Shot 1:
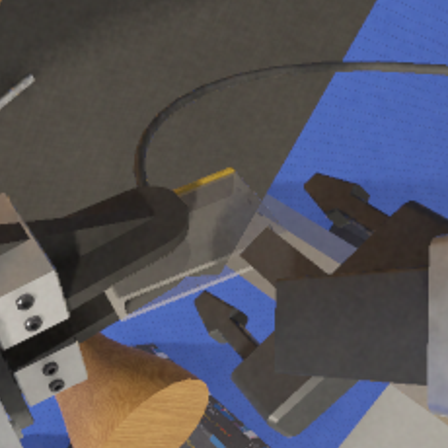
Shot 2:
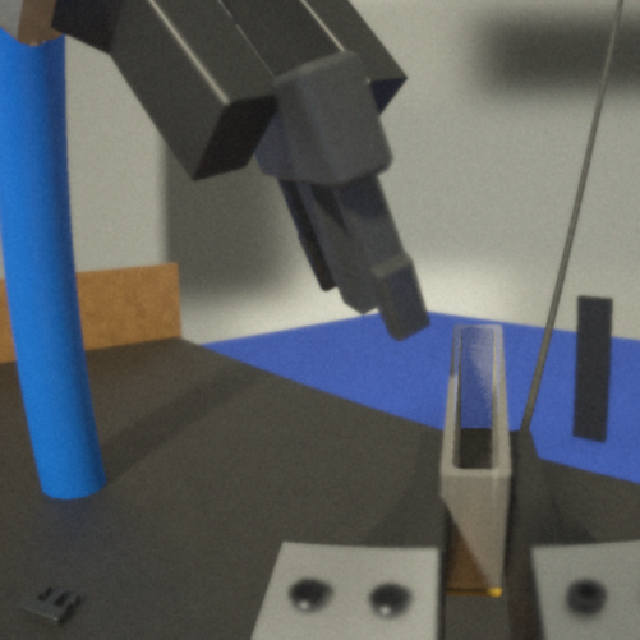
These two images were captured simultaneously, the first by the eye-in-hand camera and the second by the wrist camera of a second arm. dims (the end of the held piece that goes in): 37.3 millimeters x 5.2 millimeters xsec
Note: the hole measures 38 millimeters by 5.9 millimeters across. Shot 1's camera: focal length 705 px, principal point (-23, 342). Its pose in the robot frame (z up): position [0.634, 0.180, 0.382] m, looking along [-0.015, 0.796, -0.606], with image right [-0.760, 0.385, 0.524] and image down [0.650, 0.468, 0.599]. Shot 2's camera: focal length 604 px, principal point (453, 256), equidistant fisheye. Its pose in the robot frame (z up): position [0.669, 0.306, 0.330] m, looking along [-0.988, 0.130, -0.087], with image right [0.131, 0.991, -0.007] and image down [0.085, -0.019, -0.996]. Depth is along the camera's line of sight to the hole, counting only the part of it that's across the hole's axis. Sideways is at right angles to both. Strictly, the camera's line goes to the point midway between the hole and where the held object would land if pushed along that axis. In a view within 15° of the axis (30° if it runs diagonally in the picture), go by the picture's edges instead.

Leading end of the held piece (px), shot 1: (259, 246)
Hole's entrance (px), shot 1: (202, 277)
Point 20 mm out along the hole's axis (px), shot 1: (248, 342)
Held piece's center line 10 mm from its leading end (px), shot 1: (287, 269)
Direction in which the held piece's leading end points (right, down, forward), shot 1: [-0.19, -0.55, 0.82]
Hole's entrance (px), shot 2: (477, 386)
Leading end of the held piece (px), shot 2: (367, 303)
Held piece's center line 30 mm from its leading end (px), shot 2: (296, 118)
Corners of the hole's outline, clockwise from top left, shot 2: (461, 327), (494, 328), (499, 469), (451, 468)
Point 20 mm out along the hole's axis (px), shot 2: (479, 262)
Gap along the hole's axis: 10.3 mm
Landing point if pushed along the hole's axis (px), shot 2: (371, 361)
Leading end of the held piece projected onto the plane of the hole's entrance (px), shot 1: (233, 213)
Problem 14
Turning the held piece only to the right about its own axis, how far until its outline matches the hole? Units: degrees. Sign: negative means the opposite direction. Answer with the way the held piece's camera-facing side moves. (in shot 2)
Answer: -34
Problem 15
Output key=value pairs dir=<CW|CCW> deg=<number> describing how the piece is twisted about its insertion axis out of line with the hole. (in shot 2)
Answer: dir=CCW deg=34
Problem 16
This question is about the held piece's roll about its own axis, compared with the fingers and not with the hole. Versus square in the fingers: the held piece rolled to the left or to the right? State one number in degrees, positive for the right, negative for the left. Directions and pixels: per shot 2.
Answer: -25
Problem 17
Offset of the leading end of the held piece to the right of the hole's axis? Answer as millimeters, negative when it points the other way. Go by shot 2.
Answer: -16.3
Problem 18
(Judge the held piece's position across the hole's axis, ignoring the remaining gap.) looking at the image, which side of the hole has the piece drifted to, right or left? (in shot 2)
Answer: left
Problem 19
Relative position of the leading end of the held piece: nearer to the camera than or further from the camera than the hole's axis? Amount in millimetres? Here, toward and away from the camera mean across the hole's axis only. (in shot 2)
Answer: Further, 8.3 mm
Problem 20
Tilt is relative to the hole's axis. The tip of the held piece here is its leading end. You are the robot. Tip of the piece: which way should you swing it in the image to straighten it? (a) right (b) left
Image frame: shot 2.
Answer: b
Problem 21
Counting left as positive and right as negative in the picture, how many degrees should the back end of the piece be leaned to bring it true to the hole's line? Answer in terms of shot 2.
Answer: -17°
